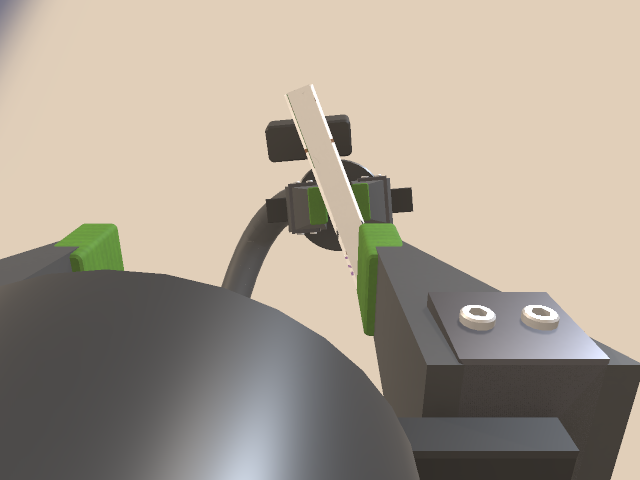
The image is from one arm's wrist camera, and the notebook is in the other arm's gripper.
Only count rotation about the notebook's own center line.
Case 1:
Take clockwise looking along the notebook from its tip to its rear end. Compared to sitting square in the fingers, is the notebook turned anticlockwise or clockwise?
anticlockwise
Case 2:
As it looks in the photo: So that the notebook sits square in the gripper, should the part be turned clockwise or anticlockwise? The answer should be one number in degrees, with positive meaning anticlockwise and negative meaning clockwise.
-16.1
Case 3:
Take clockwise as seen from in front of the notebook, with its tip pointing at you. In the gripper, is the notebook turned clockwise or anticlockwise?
anticlockwise
